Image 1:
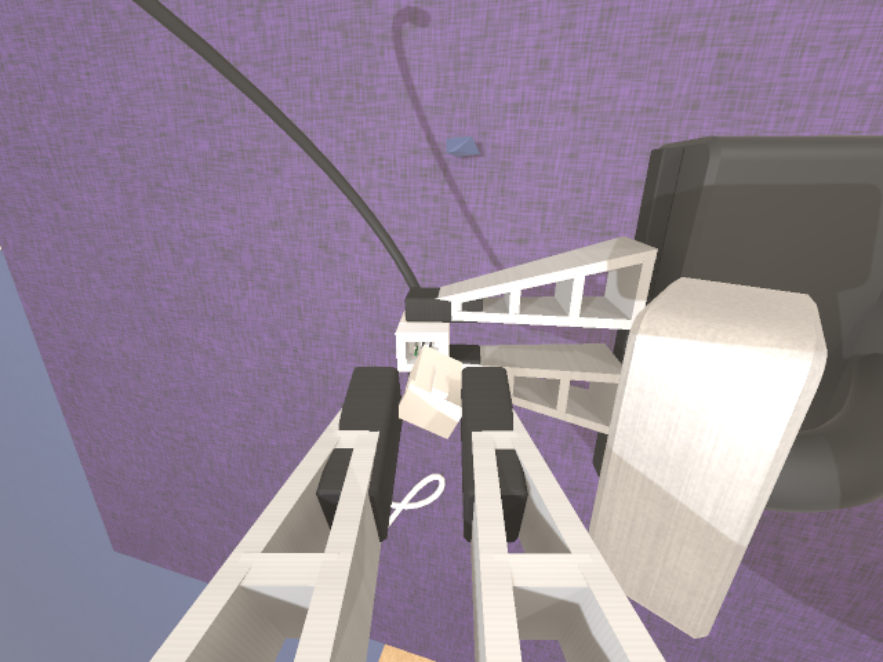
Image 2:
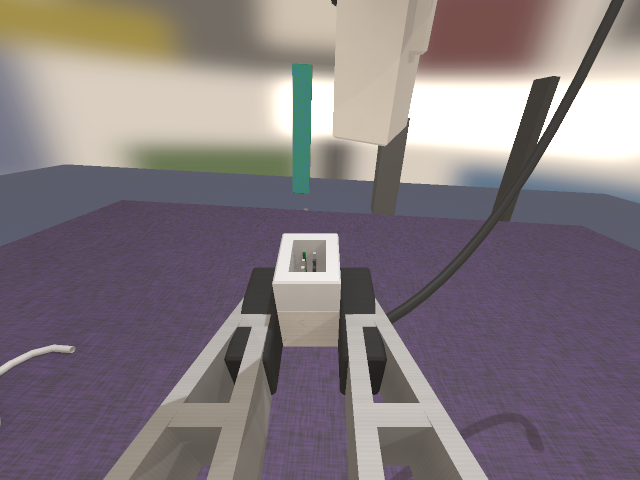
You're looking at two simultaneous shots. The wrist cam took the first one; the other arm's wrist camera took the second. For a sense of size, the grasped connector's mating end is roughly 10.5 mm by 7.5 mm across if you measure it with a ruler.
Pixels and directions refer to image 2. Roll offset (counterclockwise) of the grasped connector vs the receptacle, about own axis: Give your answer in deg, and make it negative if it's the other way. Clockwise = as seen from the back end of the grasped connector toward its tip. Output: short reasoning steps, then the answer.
Across its tip, its midline runs from (347, 128) to (397, 136)
Matched to the receptacle, that would run from (345, 132) to (397, 133)
So it's rolled about 27° clockwise
Answer: -27
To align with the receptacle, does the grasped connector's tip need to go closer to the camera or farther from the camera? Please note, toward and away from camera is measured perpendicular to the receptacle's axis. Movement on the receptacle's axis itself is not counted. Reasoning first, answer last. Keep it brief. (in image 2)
Image 2: tip at (371, 132), receptacle at (308, 254)
Image 1: tip at (436, 365), receptacle at (422, 353)
Let g be the gap along the axis, d the offset away from image 2's camera, and s the offset to the right in image 2
s ≈ 10.7 mm
In image 2 it looks 17.1 mm out along the axis: 0.75 g + 0.65 d - 0.07 s = 17.1
In image 1 it looks 4.1 mm across the axis (right is positive): -0.98 d - 0.17 s = 4.1
Solving: g = 29.0 mm, d = -6.0 mm
Answer: Farther
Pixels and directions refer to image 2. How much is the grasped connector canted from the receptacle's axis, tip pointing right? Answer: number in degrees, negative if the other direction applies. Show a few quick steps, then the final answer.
Tip at (371, 132)
10 mm back along its center line: (381, 46)
If it were straight, that would be at (380, 47)
The difference has a component of 1.5 px right
At about 8.29 px/mm, that's 1.5 / 8.29 = 0.2 mm
Its back end leans asin(0.2 / 10) = 1° that way, so its tip points left
Answer: -1
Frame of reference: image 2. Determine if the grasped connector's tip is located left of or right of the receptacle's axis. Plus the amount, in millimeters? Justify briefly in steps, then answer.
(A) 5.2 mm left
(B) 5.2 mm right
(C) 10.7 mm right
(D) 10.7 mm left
Tip at (371, 132), receptacle at (308, 254)
Gap along the axis ≈ 28.9 mm
Pushed straight in, it lands at (357, 275)
Its miss has a component of 48.8 px right
Scale that way ≈ 4.55 px/mm
Offset = 48.8 / 4.55 = 10.7 mm
Answer: C
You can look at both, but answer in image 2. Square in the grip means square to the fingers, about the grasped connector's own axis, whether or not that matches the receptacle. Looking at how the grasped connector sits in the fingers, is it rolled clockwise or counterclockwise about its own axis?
Clockwise
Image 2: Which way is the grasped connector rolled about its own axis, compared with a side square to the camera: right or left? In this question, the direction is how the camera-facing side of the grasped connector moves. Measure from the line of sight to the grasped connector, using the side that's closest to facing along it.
Left
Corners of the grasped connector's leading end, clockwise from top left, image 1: (424, 344), (462, 362), (448, 385), (411, 368)
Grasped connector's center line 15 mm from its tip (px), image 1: (431, 396)
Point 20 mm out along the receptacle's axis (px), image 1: (416, 383)
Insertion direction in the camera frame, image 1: [0.02, -0.39, 0.92]
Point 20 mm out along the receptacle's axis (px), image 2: (304, 172)
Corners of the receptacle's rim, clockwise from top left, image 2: (293, 240), (326, 240), (326, 271), (288, 271)
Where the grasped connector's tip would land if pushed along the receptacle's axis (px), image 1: (441, 323)
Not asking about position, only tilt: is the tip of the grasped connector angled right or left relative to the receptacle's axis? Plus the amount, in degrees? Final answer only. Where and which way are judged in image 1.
1° right
